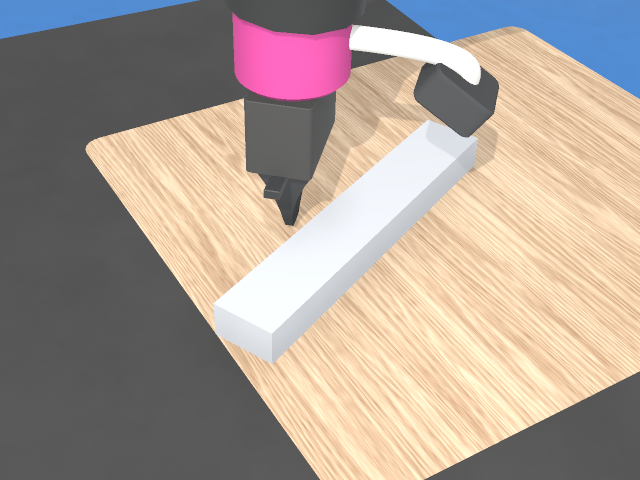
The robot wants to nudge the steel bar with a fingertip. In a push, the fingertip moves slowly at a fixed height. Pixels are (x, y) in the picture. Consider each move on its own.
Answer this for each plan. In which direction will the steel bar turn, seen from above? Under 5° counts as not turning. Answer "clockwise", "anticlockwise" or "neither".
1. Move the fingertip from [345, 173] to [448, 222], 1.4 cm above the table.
clockwise
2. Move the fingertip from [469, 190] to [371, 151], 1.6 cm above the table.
anticlockwise
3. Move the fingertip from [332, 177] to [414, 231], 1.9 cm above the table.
clockwise
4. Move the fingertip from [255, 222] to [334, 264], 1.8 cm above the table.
anticlockwise
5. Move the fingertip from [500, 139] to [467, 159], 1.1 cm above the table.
neither
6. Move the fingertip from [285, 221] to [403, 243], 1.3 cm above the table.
anticlockwise
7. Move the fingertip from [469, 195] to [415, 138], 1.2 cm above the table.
anticlockwise
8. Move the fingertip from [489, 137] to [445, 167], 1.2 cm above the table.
neither
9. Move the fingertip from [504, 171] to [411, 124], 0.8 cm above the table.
anticlockwise
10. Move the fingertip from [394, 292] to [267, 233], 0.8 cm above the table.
clockwise
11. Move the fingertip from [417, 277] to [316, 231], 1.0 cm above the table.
clockwise
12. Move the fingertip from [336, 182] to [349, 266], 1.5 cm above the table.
anticlockwise
